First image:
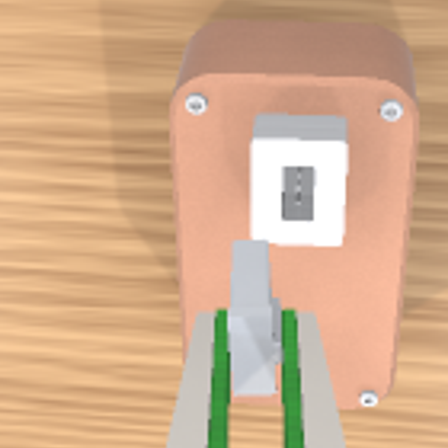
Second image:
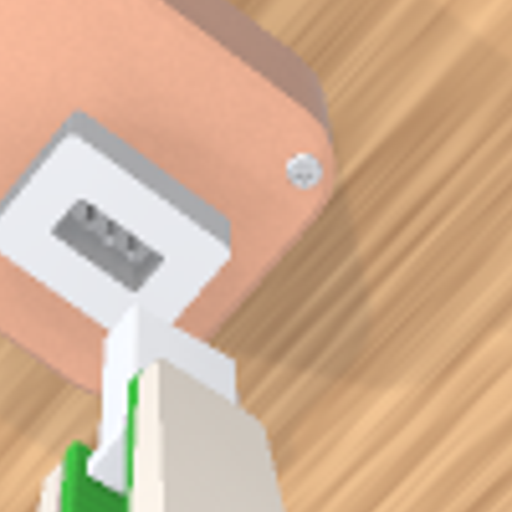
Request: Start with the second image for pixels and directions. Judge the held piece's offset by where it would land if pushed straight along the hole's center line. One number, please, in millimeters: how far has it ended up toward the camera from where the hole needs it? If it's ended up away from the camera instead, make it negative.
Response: +2.5 mm

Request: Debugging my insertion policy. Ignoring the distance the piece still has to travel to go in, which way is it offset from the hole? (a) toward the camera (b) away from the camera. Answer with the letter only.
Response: a

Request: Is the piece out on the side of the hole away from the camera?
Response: No

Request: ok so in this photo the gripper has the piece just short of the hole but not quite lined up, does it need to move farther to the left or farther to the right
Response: farther to the left

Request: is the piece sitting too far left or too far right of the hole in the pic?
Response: too far right
